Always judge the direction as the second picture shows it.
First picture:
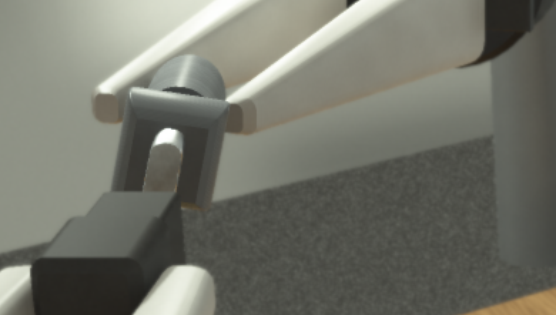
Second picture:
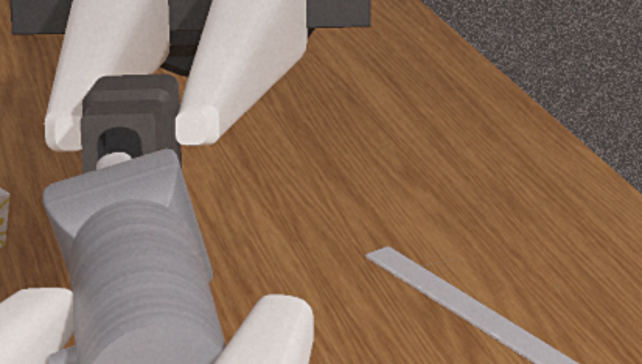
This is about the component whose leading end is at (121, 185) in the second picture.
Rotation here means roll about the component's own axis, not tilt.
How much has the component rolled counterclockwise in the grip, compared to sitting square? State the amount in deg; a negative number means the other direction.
11
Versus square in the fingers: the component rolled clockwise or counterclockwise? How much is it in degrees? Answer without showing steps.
counterclockwise, 11 degrees
